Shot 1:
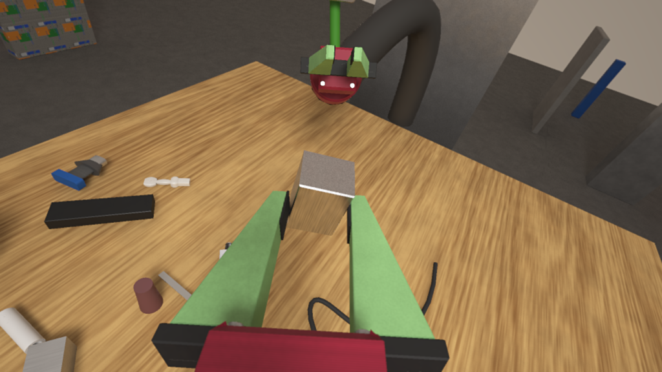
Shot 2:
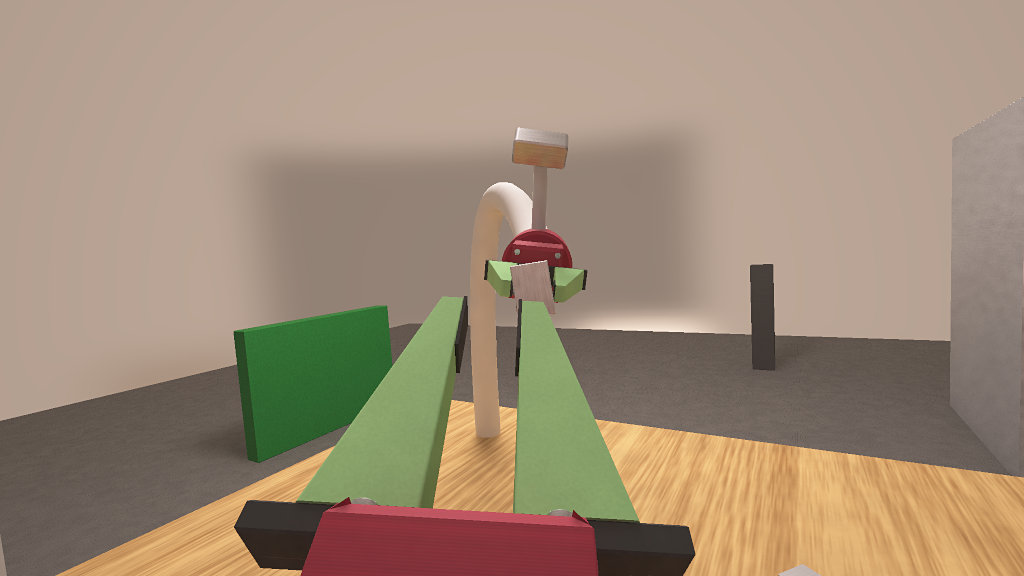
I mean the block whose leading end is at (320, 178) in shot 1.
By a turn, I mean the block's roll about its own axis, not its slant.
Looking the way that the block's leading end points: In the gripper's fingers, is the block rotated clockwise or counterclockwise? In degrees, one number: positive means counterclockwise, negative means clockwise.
-15
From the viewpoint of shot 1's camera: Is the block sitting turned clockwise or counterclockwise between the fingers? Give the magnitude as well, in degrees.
15° clockwise
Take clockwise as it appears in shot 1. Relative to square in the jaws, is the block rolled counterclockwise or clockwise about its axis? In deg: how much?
15° clockwise
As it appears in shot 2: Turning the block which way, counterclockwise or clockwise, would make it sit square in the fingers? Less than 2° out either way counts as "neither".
clockwise
